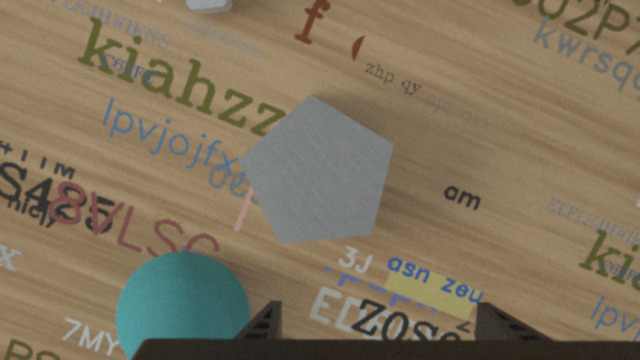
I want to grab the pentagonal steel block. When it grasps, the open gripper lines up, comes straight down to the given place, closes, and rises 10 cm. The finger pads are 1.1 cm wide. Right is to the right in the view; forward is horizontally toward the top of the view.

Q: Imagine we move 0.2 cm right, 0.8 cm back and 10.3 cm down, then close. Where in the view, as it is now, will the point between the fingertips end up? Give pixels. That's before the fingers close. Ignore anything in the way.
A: (352, 235)

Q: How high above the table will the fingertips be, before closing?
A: 2.0 cm

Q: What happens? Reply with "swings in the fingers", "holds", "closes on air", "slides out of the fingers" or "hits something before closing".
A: hits something before closing
